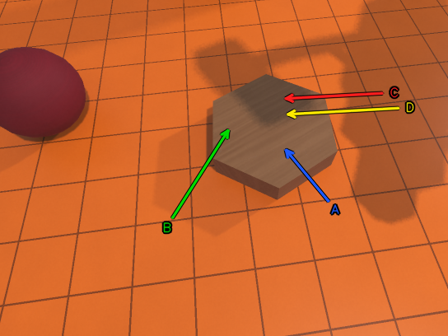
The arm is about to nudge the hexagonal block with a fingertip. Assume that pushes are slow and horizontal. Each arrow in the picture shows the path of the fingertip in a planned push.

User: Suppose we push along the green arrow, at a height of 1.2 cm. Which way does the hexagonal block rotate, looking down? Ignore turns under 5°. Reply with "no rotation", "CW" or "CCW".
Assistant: CW
